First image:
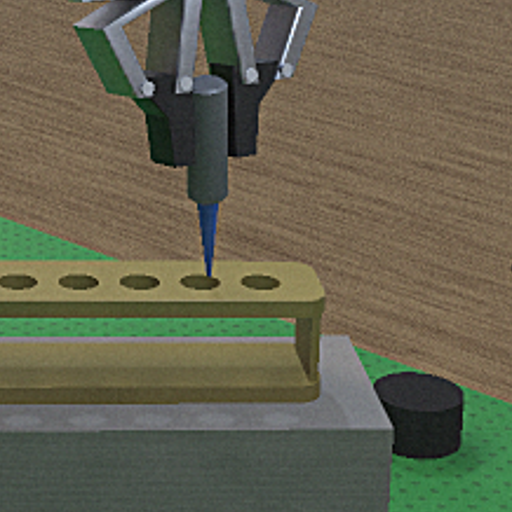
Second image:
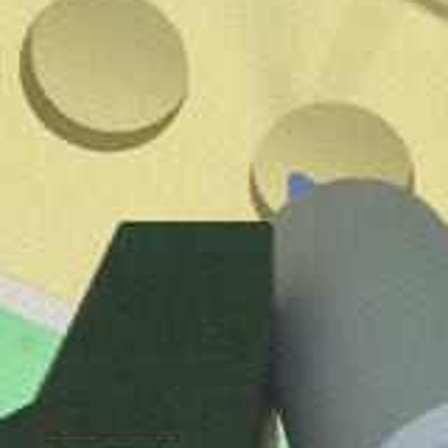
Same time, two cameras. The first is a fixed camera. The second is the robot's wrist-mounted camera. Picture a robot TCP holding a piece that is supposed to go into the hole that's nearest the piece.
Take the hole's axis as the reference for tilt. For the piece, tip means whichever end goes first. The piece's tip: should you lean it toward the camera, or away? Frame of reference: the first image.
toward
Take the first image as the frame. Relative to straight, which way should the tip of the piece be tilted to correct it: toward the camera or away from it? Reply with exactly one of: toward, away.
toward
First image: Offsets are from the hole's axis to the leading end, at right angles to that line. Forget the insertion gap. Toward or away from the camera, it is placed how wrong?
Too far away from the camera
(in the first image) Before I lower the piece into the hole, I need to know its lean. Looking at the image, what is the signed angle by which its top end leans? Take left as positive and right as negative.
3°
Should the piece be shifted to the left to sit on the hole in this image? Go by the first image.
Yes
